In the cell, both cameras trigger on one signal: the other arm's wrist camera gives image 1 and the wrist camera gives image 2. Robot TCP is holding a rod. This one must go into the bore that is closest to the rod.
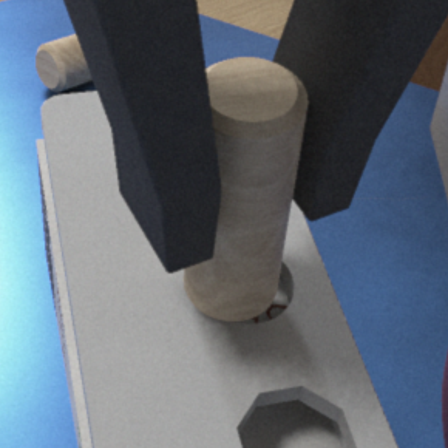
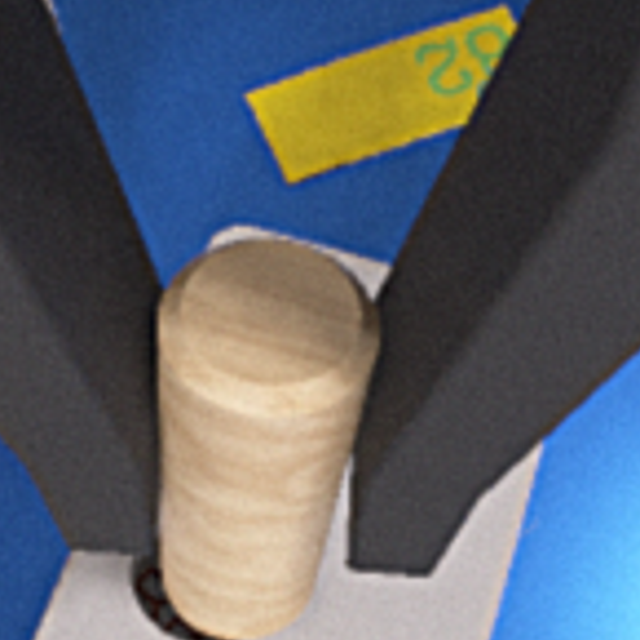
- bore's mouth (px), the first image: (245, 282)
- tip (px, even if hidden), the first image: (229, 286)
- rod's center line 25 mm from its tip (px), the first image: (237, 212)
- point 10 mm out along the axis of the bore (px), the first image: (250, 253)
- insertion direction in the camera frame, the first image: [-0.05, 0.73, 0.68]
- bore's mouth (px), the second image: (209, 571)
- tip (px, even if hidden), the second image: (238, 573)
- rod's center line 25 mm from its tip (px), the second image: (249, 484)
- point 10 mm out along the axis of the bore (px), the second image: (208, 539)
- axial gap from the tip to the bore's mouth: 0.5 mm
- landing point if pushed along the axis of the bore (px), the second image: (238, 575)
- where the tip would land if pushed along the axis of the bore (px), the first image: (229, 287)

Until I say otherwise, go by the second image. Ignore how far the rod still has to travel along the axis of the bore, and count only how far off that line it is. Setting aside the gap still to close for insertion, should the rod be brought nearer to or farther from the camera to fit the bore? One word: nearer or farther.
farther

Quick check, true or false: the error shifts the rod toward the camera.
True

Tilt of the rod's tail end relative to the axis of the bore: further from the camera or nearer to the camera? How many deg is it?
0°

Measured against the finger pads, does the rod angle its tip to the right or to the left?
left

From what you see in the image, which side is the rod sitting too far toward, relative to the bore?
The right

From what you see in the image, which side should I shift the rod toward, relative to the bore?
The left

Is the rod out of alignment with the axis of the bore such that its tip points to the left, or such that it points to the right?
left

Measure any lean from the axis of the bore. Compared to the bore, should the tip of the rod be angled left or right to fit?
Right.

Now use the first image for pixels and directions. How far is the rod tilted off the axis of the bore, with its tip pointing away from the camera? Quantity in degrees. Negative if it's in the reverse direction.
+2
